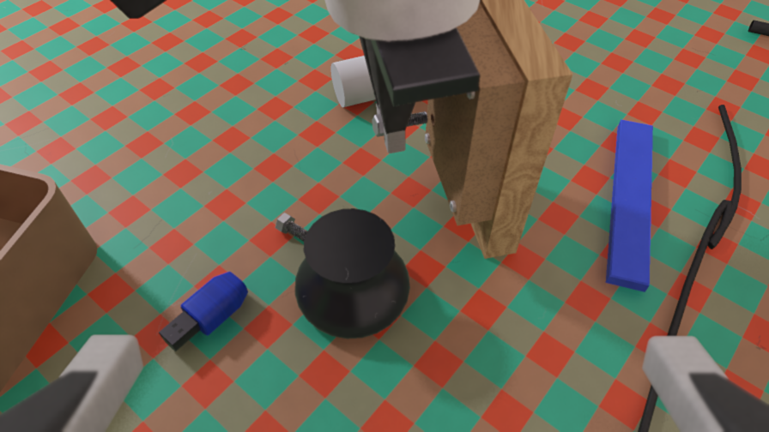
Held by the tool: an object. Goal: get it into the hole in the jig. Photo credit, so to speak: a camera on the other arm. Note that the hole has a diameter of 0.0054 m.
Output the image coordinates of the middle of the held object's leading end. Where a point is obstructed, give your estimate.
(425,117)
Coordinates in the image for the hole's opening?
(432,120)
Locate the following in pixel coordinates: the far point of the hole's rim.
(431,120)
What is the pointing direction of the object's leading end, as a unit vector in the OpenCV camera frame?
[0.94, -0.20, 0.27]
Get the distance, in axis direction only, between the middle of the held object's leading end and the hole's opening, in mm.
2.7
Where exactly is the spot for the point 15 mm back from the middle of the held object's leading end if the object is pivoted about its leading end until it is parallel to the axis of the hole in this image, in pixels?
(389,122)
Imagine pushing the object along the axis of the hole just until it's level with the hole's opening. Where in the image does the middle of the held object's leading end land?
(432,116)
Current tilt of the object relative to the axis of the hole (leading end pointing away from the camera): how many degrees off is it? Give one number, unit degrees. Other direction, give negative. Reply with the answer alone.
8.4
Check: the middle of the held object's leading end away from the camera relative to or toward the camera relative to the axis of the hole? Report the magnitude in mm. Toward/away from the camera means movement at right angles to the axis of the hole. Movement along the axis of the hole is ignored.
0.1 mm toward
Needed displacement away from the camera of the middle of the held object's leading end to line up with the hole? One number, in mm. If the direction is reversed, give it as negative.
0.1
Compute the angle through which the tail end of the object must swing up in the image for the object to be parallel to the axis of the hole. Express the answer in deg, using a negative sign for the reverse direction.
1.1
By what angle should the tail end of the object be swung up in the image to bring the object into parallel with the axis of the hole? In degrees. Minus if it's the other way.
1.1
